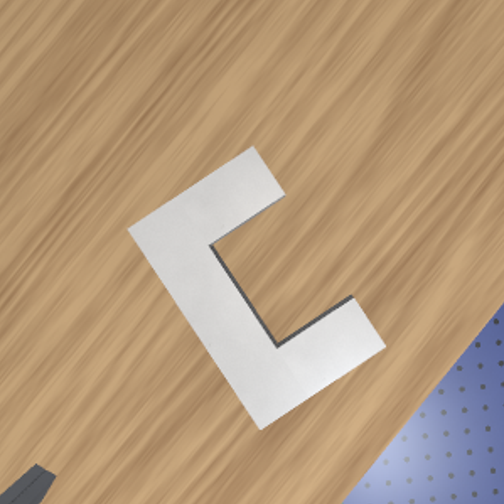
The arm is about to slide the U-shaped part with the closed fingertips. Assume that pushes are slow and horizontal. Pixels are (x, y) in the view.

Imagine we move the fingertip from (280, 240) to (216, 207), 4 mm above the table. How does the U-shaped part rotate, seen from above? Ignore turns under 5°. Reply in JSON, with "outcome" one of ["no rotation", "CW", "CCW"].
{"outcome": "CCW"}
